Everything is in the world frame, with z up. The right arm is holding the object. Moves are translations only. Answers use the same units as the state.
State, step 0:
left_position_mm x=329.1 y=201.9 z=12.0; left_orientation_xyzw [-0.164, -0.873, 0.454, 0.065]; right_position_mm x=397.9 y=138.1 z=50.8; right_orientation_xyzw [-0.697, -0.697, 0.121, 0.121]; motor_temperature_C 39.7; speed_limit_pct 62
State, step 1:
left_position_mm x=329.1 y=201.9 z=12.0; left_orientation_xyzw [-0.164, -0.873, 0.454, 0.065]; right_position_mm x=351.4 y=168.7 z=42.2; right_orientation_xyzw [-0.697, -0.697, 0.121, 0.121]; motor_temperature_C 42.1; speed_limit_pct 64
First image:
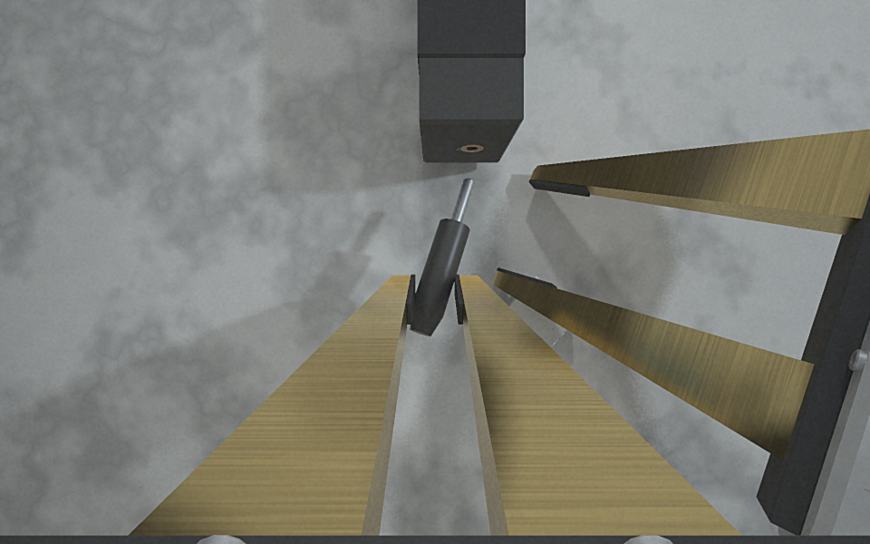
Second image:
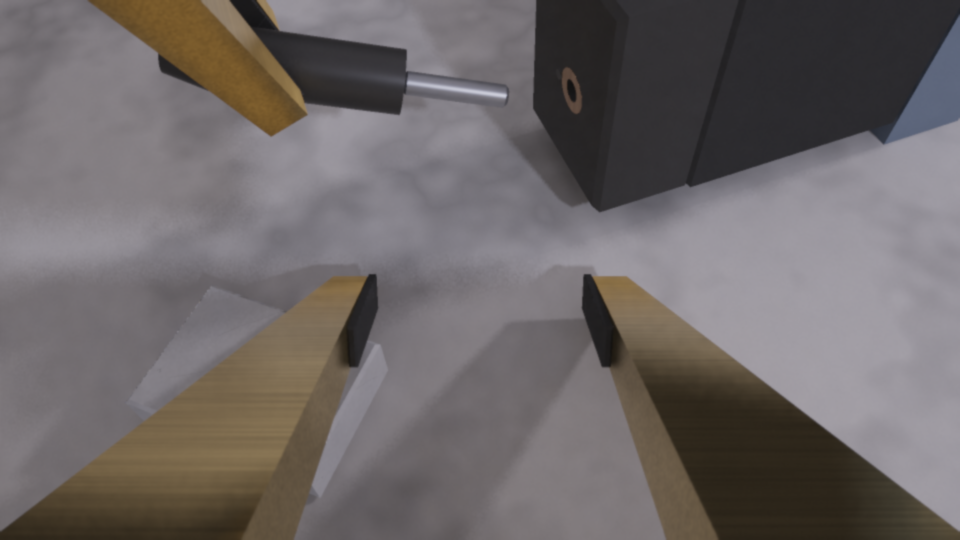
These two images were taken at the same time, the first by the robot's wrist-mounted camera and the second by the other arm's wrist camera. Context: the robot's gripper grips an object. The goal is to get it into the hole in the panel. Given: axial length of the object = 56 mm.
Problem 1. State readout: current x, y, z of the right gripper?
x=351.4 y=168.7 z=42.2
